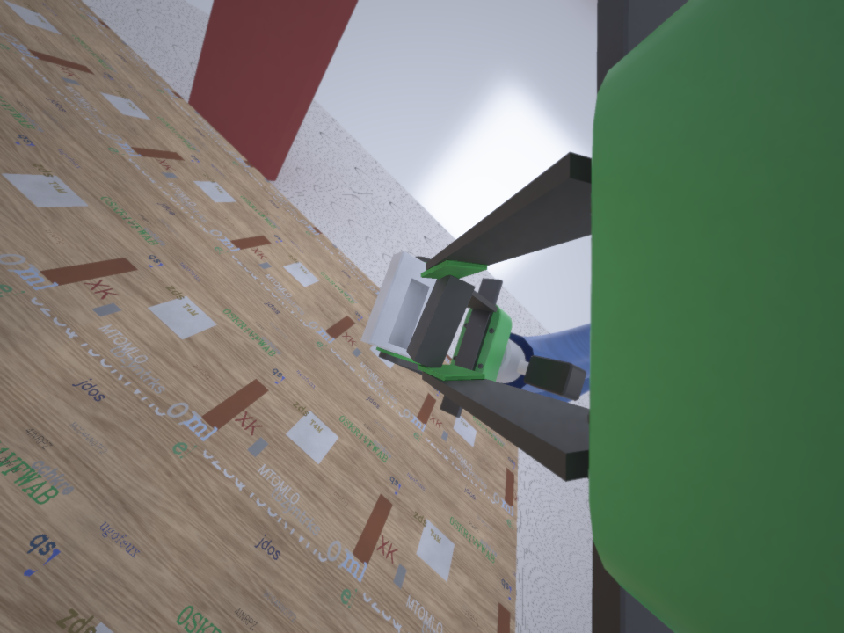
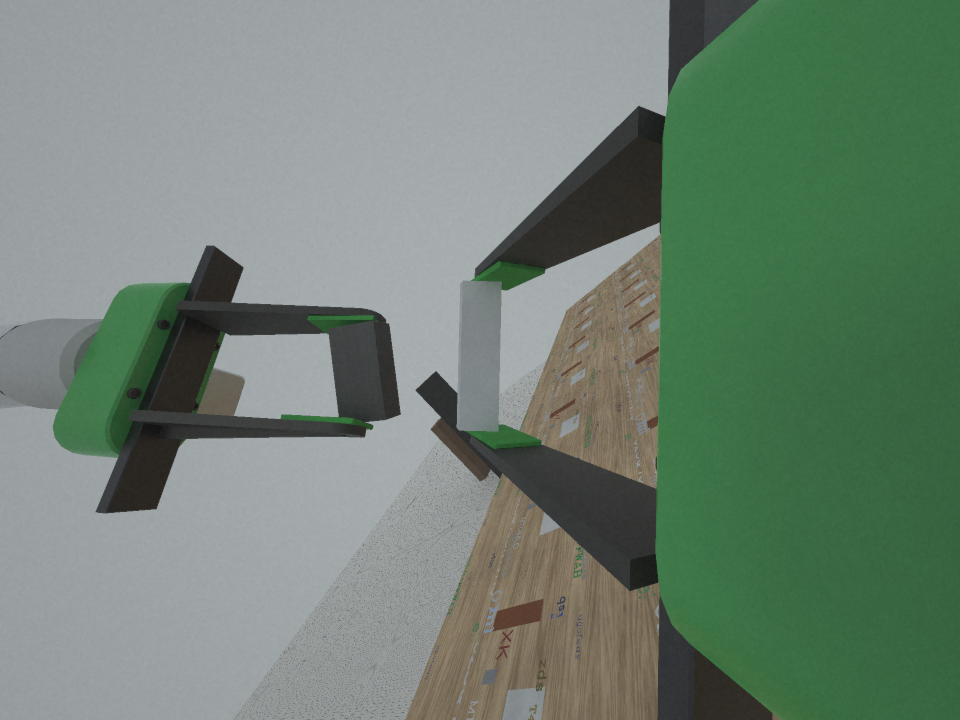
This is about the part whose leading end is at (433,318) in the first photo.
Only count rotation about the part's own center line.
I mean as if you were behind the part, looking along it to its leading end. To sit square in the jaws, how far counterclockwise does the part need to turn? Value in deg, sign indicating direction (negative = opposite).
20
